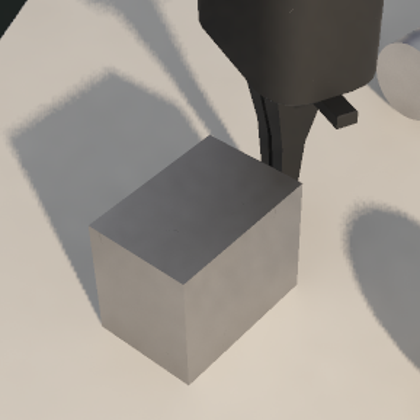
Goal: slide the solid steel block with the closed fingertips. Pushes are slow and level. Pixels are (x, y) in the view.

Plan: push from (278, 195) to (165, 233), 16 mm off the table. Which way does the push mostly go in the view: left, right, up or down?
left

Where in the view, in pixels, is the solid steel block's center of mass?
(199, 257)

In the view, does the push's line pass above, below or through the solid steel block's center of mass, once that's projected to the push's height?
Above it

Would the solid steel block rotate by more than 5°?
Yes
